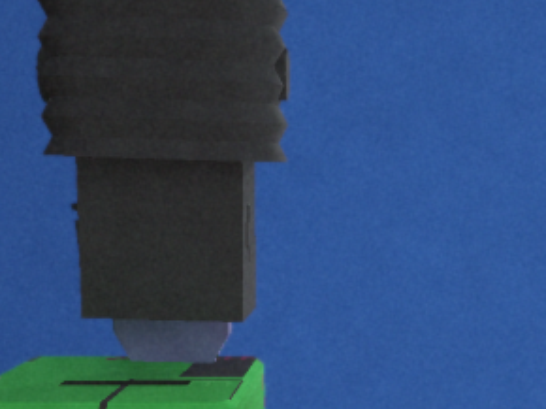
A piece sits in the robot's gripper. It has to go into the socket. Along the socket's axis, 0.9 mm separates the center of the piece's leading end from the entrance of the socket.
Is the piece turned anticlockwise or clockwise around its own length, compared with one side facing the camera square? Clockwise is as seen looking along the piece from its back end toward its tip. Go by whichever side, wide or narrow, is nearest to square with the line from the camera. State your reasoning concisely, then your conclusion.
Across its tip, its midline runs from (132, 359) to (214, 361)
Square to the camera, that would run from (131, 361) to (214, 360)
So it's rolled about 11° clockwise
=> Clockwise
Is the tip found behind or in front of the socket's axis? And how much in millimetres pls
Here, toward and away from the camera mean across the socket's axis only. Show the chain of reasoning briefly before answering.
Tip at (173, 360), socket at (125, 382)
Gap along the axis ≈ 0.9 mm
Pushed straight in, it lands at (173, 367)
Its miss has a component of 14.0 px away from the viewer
Scale that way ≈ 1.41 px/mm
Offset = 14.0 / 1.41 = 9.9 mm
=> 9.9 mm behind
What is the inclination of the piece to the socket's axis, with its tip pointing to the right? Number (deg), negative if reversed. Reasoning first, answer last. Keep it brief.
Tip at (173, 360)
30 mm back along its center line: (168, 119)
If it were straight, that would be at (163, 119)
The difference has a component of 5.1 px to the right
At about 8.34 px/mm, that's 5.1 / 8.34 = 0.6 mm
Its back end leans asin(0.6 / 30) = 1° that way, so its tip points to the left
=> -1
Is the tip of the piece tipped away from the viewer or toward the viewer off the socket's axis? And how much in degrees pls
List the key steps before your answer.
If it were straight, the piece would be seen about 81° from end-on
It's seen about 80° from end-on
Its back end leans 81 - 80 = 1° toward the viewer, so its tip points away from the viewer
=> 1 deg away
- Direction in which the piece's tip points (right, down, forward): [-0.03, 0.98, 0.22]
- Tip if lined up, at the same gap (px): (125, 375)
